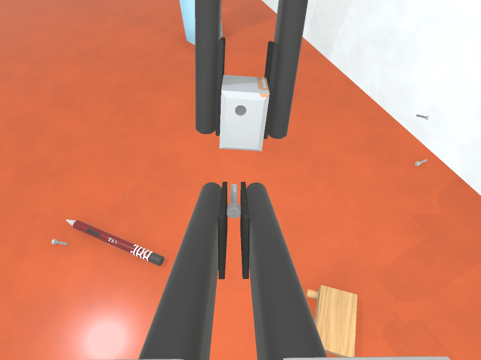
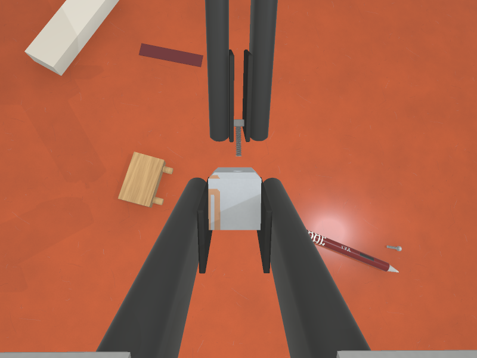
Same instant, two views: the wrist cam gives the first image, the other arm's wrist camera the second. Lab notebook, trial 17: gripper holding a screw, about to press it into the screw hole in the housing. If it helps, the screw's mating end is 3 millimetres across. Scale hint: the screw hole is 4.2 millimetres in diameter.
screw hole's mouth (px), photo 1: (240, 110)
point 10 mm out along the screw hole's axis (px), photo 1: (240, 123)
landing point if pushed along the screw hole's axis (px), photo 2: (238, 164)
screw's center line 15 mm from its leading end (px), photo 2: (238, 123)
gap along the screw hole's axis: 0.0037 m
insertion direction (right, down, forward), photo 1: [0.00, -0.62, 0.79]
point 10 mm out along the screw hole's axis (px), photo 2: (238, 142)
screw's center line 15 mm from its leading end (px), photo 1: (233, 210)
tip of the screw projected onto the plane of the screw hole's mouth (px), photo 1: (234, 180)

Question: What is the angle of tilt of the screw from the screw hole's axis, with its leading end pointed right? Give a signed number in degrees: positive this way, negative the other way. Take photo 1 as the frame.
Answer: -1

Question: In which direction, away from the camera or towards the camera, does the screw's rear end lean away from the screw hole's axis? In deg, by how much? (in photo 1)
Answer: 0°

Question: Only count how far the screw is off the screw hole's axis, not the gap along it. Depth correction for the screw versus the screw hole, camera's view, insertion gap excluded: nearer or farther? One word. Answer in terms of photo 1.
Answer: nearer

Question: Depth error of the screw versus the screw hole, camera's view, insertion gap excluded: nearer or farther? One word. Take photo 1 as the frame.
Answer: farther

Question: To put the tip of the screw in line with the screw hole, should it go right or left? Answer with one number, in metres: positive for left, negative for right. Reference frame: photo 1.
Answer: -0.0021

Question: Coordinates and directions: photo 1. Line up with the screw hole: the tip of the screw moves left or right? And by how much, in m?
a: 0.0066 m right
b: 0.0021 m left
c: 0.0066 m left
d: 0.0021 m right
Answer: d
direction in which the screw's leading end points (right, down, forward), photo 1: [-0.02, -0.61, 0.79]
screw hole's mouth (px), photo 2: (238, 171)
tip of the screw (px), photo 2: (238, 156)
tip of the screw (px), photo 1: (234, 186)

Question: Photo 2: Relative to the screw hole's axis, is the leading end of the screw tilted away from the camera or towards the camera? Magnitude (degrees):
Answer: 0°

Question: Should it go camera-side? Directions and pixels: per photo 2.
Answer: Yes.

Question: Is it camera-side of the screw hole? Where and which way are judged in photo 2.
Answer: No.
